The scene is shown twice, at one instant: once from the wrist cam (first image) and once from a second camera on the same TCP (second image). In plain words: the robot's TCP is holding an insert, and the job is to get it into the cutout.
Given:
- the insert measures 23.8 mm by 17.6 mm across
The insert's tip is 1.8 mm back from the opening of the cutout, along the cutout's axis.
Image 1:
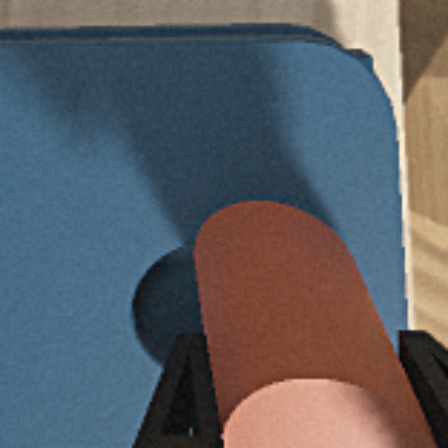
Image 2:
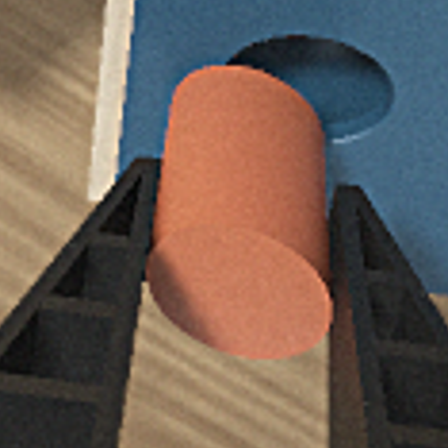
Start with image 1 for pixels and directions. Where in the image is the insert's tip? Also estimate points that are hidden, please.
[276, 267]
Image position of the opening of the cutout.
[220, 310]
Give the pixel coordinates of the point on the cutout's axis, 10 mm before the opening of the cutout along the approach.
[228, 344]
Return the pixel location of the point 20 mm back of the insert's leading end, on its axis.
[302, 358]
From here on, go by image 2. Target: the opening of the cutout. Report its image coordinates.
[307, 91]
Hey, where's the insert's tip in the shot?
[247, 124]
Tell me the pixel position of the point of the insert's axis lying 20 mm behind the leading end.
[243, 204]
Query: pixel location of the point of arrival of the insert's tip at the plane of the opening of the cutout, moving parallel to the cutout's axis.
[248, 117]
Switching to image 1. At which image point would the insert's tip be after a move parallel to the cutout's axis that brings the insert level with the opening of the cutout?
[274, 262]
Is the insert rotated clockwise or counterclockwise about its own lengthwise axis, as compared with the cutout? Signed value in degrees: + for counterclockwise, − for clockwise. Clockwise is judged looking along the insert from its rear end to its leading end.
-24
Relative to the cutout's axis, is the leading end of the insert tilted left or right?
right
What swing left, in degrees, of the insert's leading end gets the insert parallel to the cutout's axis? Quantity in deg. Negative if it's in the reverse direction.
+3
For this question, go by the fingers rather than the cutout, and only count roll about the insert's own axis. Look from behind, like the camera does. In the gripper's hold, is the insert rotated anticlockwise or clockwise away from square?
It's rotated clockwise by 24 degrees.
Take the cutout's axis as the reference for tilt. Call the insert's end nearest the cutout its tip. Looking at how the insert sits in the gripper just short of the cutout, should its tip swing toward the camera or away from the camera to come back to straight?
Its tip should swing 7° away from the camera.
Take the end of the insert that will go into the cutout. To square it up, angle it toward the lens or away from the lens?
Away from the lens
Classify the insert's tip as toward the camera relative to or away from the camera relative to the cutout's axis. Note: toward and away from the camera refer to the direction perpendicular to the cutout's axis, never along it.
toward
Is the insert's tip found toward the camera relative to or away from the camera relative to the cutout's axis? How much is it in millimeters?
3.7 mm toward
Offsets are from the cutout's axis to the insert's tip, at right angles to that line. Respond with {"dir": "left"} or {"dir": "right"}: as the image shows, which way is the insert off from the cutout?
{"dir": "right"}
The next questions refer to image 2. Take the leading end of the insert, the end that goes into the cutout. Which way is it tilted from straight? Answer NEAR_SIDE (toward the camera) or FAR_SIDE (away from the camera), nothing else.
FAR_SIDE
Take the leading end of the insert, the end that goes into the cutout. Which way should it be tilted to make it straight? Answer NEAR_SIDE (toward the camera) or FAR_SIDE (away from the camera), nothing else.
NEAR_SIDE
